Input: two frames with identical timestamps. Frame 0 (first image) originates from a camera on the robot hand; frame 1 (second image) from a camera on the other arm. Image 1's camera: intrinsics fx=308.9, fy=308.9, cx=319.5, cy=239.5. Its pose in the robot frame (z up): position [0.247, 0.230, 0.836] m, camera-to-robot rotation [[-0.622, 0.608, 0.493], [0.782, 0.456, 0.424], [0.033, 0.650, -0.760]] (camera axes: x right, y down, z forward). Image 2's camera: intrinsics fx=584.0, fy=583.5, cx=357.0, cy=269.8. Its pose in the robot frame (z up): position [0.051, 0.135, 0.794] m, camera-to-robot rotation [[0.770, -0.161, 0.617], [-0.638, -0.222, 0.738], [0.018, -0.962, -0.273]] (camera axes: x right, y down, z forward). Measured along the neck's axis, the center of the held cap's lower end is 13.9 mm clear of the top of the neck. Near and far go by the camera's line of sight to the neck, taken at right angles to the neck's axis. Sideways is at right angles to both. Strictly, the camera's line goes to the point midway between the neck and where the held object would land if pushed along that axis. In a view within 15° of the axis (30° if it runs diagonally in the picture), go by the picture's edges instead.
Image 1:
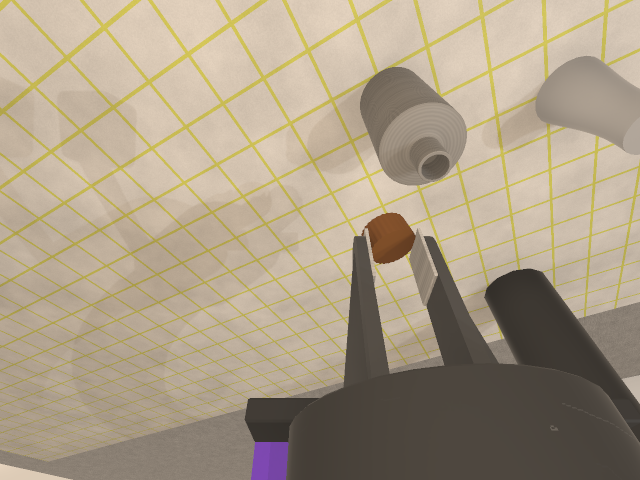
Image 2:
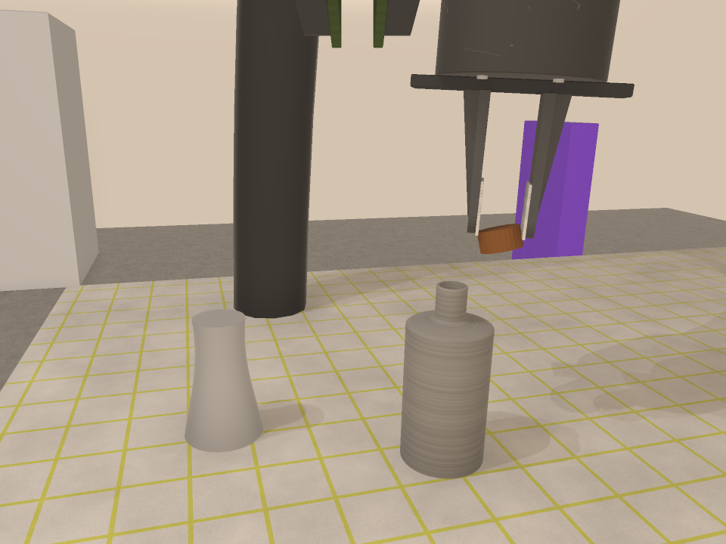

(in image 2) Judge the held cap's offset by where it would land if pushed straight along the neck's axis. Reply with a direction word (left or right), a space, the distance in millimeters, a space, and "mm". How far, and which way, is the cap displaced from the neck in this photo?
right 23.2 mm
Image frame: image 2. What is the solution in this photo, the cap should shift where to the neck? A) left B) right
A
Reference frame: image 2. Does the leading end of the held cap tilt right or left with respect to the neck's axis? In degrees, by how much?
right, 14°
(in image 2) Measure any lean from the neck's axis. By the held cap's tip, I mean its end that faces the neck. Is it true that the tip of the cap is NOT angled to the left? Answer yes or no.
yes
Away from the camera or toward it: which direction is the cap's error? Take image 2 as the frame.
Away from the camera.
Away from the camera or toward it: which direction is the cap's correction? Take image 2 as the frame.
Toward the camera.
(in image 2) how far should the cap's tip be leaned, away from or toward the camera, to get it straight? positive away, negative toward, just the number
+6°
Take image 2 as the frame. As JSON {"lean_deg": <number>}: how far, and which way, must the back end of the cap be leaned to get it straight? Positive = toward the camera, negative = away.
{"lean_deg": 6}
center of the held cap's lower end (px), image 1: (382, 230)
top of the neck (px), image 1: (435, 167)
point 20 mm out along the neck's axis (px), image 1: (450, 190)
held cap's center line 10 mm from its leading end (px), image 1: (392, 245)
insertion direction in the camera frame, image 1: [-0.03, -0.65, 0.76]
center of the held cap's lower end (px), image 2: (501, 249)
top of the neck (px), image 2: (452, 285)
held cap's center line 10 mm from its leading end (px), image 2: (498, 230)
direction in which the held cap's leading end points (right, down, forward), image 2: [0.20, 0.97, 0.12]
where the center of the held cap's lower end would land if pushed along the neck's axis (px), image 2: (499, 275)
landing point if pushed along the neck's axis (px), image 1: (377, 213)
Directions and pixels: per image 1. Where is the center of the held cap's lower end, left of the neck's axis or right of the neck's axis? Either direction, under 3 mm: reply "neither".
left
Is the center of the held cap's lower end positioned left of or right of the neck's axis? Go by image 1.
left
